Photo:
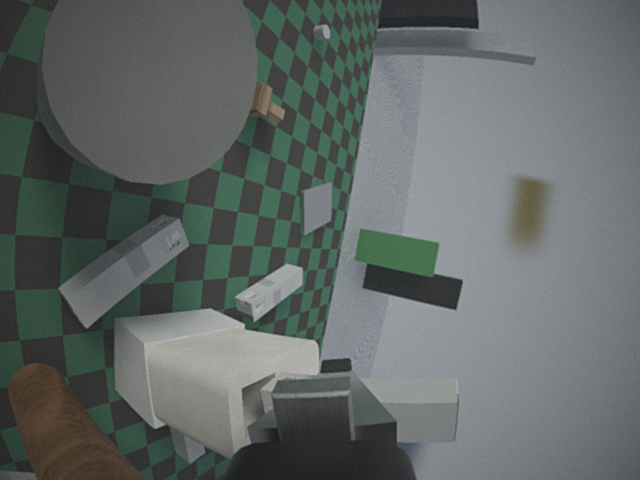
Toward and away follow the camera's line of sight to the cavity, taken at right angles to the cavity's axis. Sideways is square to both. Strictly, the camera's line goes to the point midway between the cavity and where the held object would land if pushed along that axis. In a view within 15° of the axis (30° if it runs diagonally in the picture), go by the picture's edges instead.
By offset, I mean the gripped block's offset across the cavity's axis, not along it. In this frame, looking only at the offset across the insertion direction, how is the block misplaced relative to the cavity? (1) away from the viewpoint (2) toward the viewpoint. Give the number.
1

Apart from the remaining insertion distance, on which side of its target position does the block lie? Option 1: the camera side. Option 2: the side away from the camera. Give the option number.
2

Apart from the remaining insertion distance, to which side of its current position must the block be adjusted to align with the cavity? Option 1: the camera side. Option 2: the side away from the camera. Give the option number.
1

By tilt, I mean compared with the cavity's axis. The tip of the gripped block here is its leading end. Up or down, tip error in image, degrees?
Down 5°

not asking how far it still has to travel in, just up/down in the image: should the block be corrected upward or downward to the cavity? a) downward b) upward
a

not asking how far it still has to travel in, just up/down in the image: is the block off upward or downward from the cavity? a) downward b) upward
b

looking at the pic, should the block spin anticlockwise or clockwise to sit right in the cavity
clockwise
